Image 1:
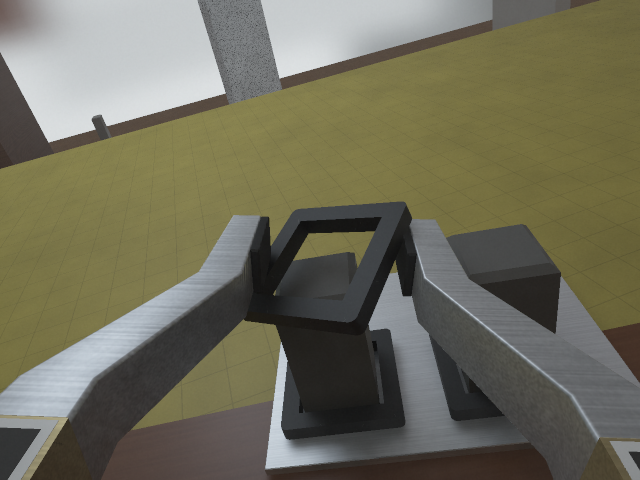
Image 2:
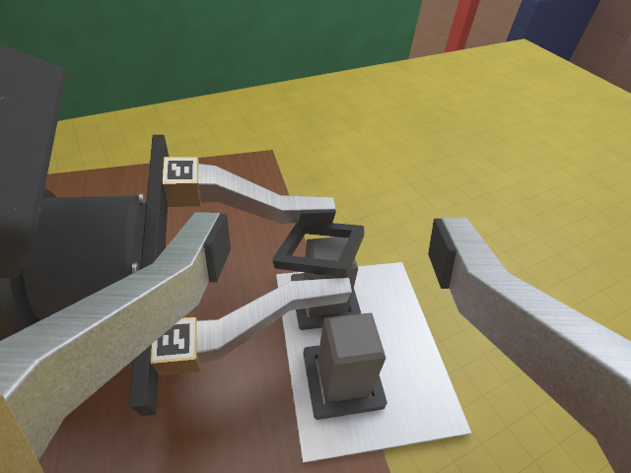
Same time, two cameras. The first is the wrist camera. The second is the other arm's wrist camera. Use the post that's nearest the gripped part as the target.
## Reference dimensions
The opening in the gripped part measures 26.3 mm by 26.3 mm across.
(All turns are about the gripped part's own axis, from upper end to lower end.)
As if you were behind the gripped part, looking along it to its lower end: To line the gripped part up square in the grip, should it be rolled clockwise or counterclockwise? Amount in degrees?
24° counterclockwise

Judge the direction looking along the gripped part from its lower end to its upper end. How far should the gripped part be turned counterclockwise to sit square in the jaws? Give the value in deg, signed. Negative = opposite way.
-24

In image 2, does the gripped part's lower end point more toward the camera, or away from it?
Away

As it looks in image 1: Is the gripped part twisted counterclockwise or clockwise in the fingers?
Clockwise
